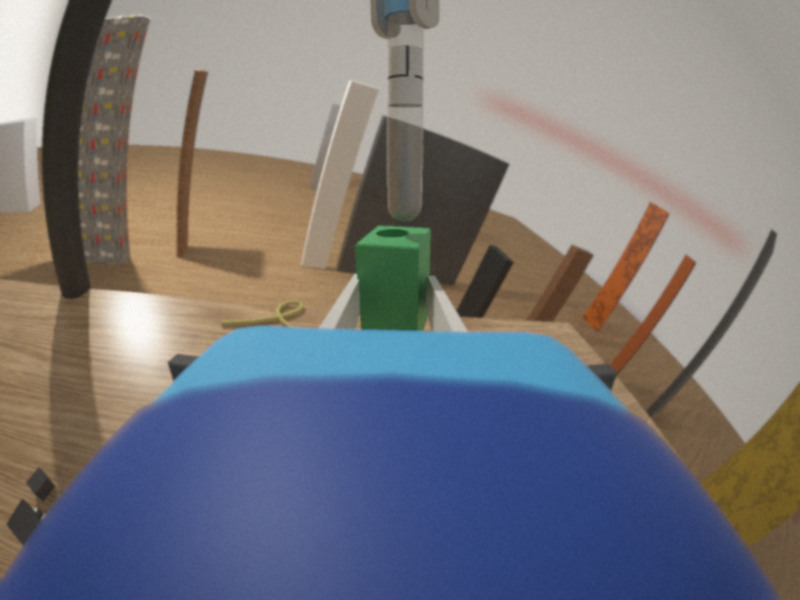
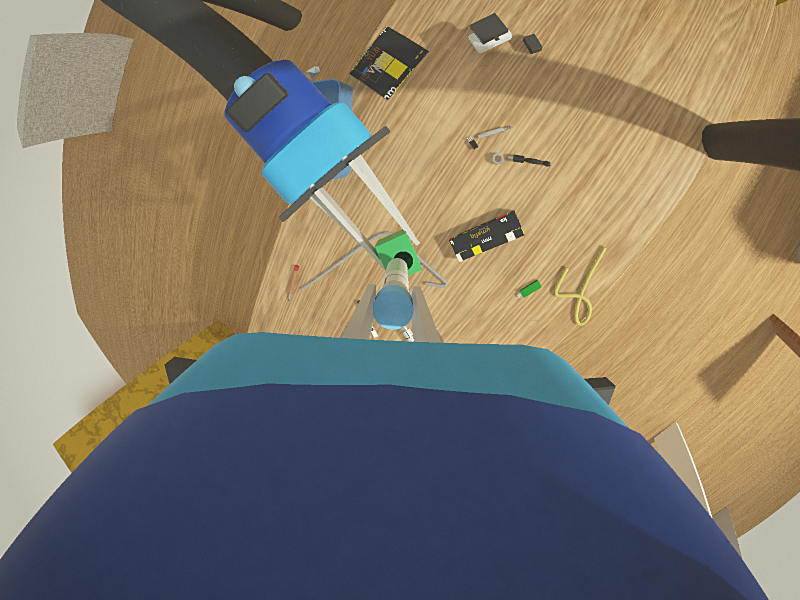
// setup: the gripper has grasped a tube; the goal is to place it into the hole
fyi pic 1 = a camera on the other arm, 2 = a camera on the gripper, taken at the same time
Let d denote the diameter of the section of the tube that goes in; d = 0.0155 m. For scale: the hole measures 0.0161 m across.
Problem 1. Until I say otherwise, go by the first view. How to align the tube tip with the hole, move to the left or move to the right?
left

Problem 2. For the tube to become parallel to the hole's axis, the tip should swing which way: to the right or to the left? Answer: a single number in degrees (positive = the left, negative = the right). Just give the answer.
-1

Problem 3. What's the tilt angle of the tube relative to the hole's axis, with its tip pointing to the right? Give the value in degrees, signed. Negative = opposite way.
-1
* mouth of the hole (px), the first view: [392, 233]
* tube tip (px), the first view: [404, 220]
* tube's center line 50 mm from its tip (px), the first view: [405, 113]
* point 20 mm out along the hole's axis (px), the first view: [392, 191]
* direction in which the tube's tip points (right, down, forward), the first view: [0.00, 0.88, 0.47]
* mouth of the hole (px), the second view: [403, 261]
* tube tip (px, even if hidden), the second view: [397, 266]
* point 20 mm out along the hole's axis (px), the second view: [403, 265]
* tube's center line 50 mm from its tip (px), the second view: [395, 280]
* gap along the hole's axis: 6.2 mm
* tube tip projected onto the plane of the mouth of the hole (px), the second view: [397, 264]
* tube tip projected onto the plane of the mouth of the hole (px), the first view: [404, 233]

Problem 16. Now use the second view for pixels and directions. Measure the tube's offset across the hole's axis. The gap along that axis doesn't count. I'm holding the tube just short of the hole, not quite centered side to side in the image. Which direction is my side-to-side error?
Leftward.

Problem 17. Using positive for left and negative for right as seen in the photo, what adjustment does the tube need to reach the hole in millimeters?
-4.7 mm

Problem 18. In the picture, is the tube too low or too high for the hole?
It's too low in the picture.

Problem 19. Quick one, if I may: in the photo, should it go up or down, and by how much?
Up, 3.1 mm
